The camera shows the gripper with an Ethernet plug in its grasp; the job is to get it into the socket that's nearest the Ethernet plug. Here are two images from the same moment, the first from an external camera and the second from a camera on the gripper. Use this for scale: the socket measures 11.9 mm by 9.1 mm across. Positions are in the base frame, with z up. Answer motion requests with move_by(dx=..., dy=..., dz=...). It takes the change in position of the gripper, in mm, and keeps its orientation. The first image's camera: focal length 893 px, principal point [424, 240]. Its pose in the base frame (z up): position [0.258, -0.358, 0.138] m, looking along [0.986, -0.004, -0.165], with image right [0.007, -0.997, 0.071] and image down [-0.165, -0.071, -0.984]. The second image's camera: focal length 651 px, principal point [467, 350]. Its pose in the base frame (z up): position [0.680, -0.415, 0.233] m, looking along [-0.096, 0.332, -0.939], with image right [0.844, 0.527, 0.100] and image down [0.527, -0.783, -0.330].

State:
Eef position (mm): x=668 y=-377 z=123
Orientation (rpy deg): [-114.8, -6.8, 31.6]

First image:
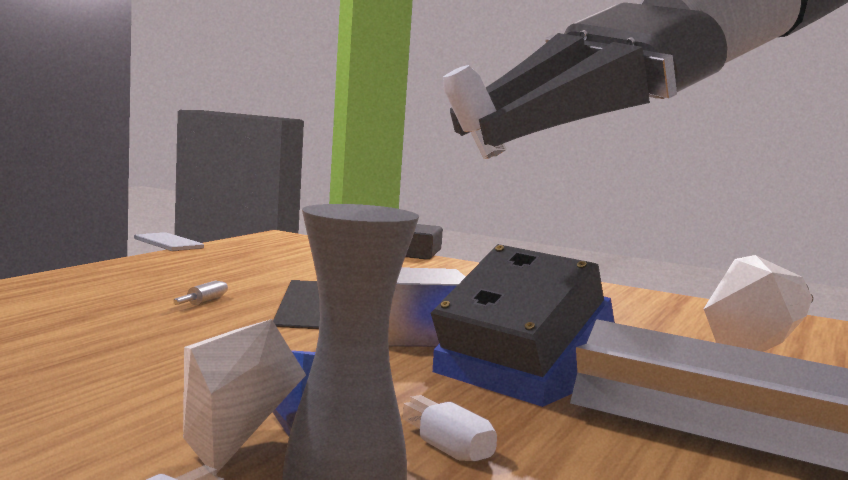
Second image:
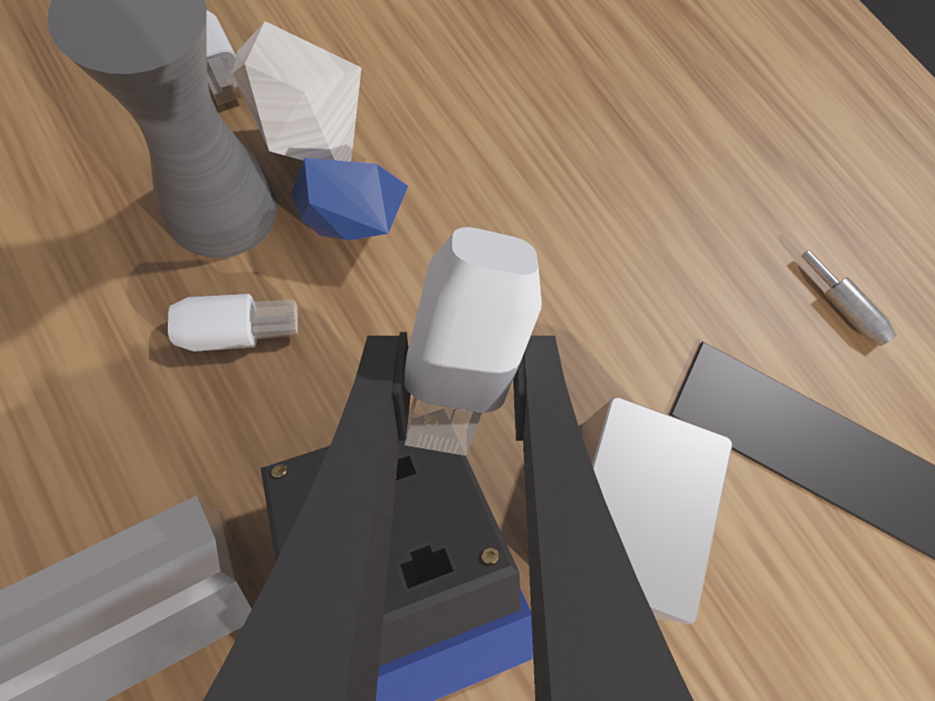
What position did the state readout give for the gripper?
x=668 y=-377 z=123
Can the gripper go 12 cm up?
move_by(dx=0, dy=0, dz=120)
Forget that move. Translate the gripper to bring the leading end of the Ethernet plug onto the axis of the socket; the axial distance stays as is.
move_by(dx=-8, dy=-2, dz=-3)
